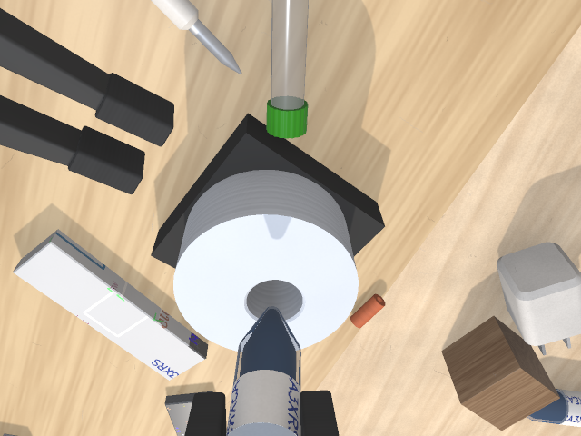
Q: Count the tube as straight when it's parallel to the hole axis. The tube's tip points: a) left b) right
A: b

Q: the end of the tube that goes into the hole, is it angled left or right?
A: right

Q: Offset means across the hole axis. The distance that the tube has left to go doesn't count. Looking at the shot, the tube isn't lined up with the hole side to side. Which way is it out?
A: Left

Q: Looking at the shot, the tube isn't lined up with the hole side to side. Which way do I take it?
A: Right

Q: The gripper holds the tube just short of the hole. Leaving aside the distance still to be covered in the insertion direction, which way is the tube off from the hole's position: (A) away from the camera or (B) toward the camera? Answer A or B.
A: B

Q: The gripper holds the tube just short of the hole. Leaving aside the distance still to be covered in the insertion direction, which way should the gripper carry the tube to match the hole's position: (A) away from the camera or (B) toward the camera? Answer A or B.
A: A
